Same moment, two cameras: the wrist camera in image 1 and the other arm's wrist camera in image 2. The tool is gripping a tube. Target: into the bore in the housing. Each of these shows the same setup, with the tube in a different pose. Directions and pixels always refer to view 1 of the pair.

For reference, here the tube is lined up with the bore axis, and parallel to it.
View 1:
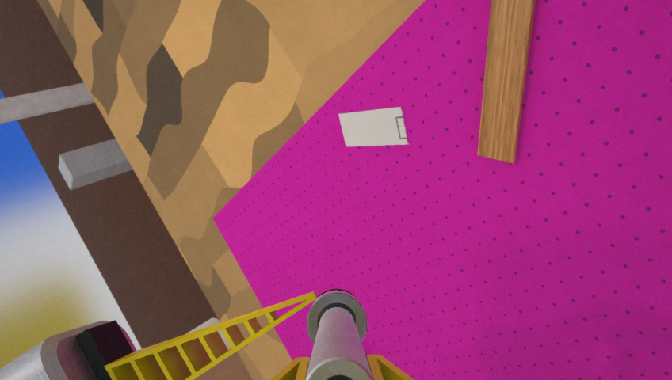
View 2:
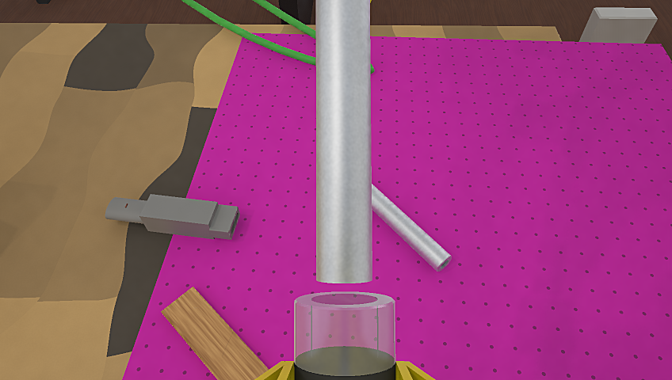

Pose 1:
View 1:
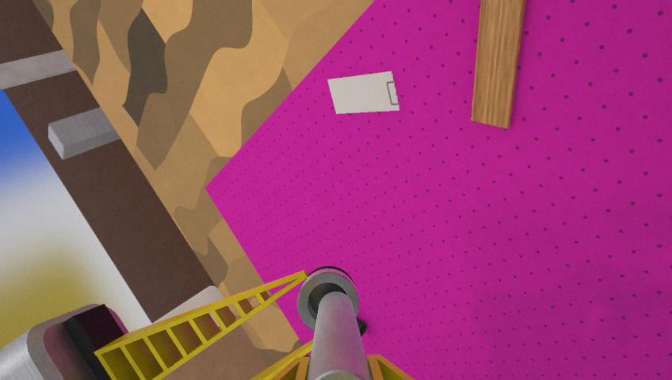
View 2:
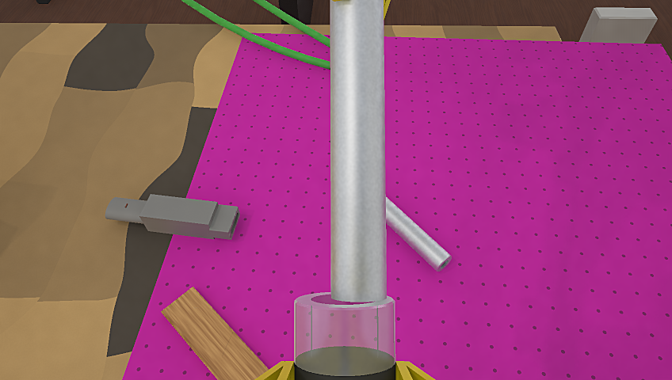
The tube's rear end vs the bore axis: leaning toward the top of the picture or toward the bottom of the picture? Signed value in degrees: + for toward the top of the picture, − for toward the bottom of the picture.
0

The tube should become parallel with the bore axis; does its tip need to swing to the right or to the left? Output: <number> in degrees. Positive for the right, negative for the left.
0

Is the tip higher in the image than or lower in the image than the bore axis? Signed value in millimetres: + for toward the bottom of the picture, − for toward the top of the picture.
2.0

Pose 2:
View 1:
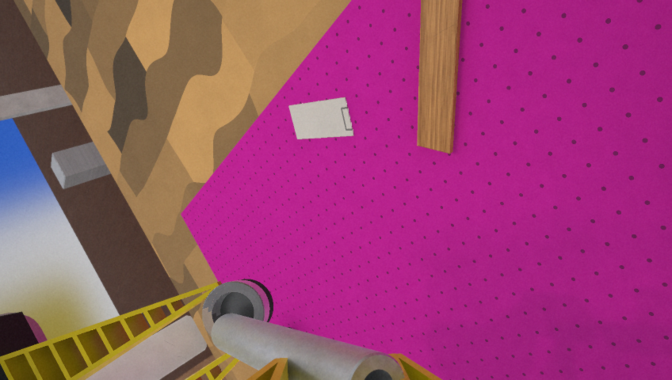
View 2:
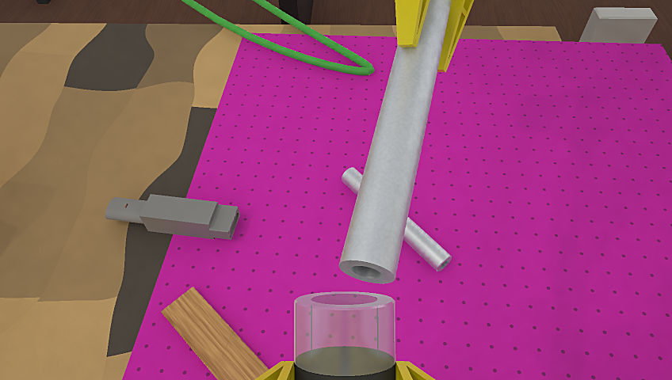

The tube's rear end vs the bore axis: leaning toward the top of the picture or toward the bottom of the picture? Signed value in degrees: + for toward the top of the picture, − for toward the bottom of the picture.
1

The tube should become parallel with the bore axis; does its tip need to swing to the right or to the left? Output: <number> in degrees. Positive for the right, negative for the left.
29

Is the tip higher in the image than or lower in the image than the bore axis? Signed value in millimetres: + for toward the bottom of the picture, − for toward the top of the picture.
5.4
